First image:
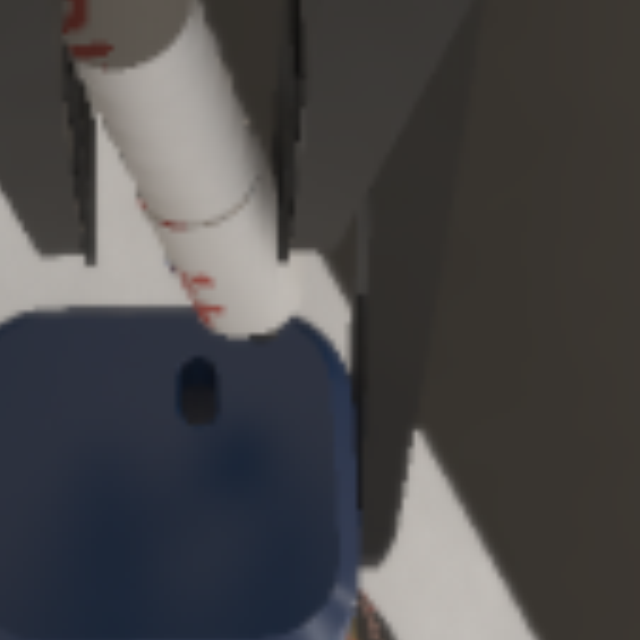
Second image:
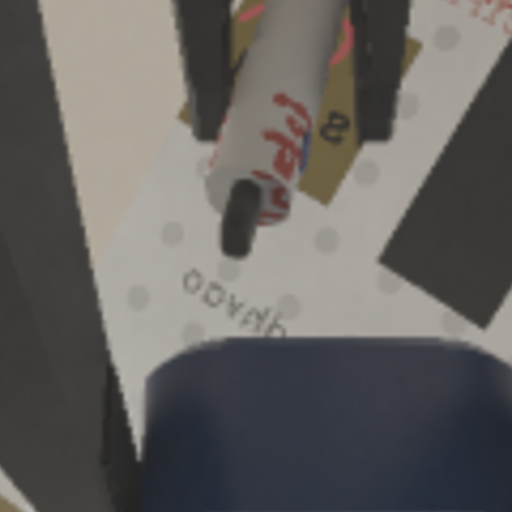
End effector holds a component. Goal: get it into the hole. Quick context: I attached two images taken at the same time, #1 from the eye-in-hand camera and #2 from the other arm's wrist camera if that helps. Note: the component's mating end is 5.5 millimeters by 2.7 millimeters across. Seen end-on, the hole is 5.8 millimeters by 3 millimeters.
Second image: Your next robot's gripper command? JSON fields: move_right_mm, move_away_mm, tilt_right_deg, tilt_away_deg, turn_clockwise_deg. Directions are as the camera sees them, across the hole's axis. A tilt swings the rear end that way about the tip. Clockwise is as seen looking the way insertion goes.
{"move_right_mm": 4.7, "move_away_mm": 0.4, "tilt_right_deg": -13, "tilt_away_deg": 0, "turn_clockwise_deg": -1}
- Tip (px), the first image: (262, 309)
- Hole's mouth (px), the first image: (198, 389)
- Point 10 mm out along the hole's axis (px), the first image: (198, 333)
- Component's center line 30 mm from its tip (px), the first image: (159, 85)
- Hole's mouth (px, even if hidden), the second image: (288, 373)
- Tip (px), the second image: (233, 243)
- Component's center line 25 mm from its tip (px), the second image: (296, 38)
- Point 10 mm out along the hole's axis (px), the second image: (287, 273)
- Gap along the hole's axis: 13.0 mm
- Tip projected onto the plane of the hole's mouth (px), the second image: (233, 372)
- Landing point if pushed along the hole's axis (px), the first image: (257, 384)
